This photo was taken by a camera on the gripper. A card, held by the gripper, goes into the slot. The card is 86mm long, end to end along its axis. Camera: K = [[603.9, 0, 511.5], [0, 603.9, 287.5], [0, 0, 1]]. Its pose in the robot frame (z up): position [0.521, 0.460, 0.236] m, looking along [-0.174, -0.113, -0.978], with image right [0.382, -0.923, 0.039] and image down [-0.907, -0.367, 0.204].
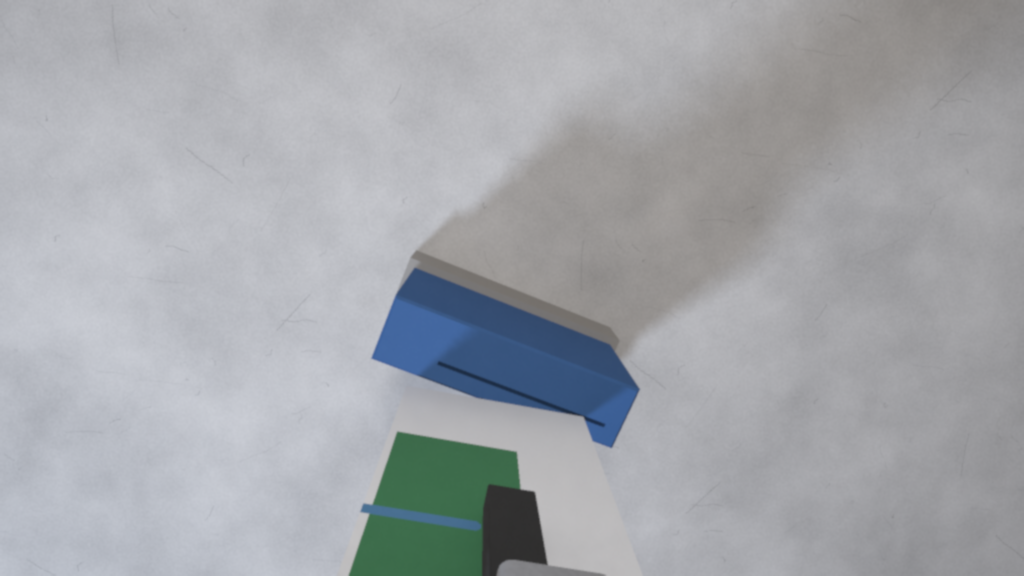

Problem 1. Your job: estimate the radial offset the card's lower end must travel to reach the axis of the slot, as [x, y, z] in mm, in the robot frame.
[5.2, -6.7, 0.0]
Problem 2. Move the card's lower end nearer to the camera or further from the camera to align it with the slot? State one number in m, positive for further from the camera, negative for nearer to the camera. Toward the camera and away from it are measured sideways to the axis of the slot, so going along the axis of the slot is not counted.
-0.002
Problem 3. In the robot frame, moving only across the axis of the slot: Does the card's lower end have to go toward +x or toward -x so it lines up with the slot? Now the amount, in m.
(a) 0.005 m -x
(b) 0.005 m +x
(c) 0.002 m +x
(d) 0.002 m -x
b
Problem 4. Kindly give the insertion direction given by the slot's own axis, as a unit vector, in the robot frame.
[0.00, 0.00, -1.00]
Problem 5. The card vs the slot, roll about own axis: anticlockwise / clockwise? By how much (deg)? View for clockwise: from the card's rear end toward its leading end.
anticlockwise, 11°
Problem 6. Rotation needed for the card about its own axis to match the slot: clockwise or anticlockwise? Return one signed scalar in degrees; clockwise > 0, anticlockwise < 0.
11
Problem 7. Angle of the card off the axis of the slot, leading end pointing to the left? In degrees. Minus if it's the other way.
0
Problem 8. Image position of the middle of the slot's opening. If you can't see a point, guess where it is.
(522, 394)
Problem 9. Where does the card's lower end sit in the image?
(495, 402)
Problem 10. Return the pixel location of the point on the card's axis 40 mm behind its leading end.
(497, 468)
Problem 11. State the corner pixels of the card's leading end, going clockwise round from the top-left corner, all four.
(411, 386), (578, 415), (578, 418), (410, 388)
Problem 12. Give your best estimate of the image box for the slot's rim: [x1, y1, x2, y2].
[440, 362, 602, 426]
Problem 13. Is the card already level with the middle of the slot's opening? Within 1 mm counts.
yes
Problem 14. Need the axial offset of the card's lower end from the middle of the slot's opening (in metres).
0.000 m
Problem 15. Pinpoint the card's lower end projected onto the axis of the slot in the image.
(522, 395)
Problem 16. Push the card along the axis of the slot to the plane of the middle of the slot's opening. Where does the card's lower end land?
(495, 402)
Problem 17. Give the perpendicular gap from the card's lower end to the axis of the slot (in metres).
0.008 m
